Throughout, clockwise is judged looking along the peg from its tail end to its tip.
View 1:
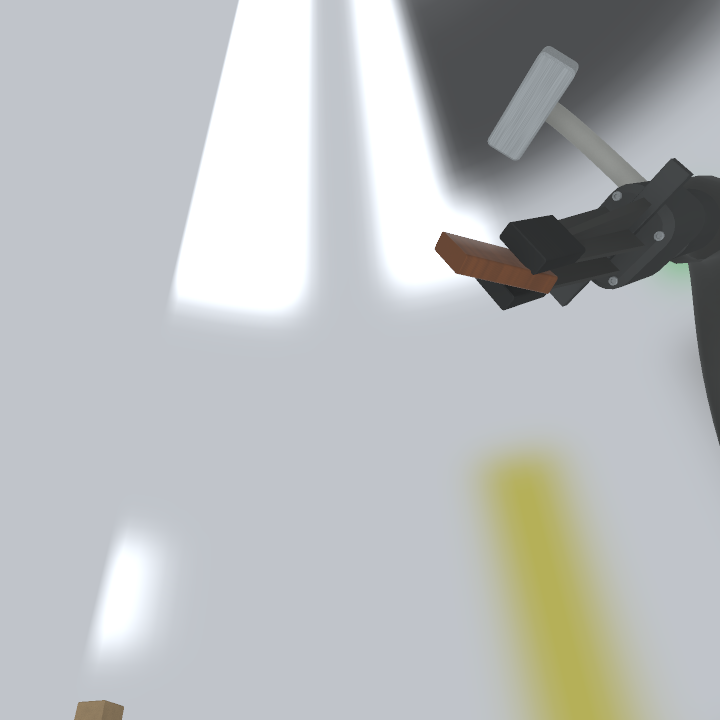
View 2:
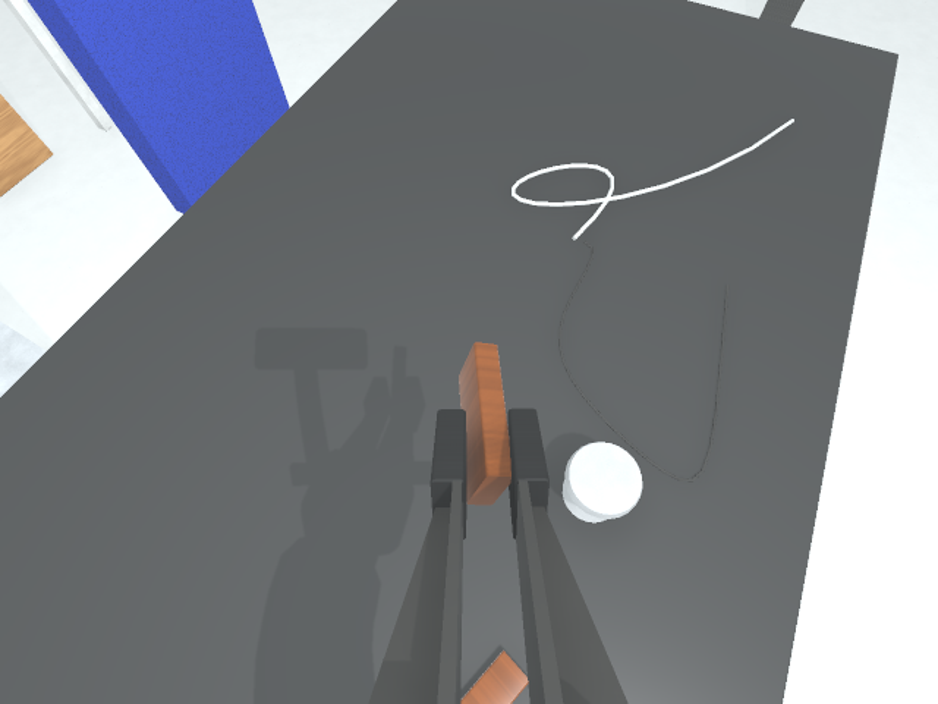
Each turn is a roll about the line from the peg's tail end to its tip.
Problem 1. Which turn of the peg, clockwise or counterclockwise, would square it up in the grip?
counterclockwise
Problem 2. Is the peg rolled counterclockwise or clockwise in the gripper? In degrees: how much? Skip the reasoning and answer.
clockwise, 17°
